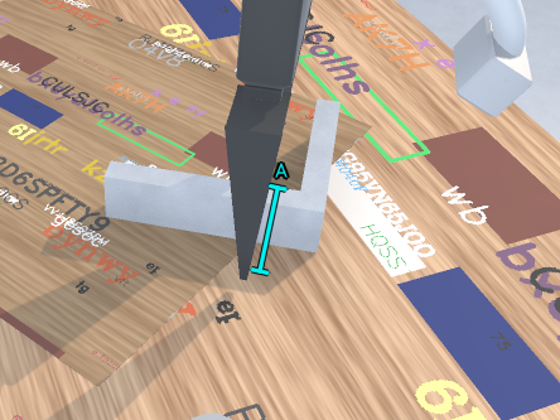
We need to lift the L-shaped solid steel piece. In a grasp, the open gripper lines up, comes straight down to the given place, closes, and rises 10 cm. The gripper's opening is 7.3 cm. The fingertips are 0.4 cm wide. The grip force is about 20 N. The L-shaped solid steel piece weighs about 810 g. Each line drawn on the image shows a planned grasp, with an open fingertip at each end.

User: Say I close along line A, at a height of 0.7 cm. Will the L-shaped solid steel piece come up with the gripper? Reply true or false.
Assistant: true
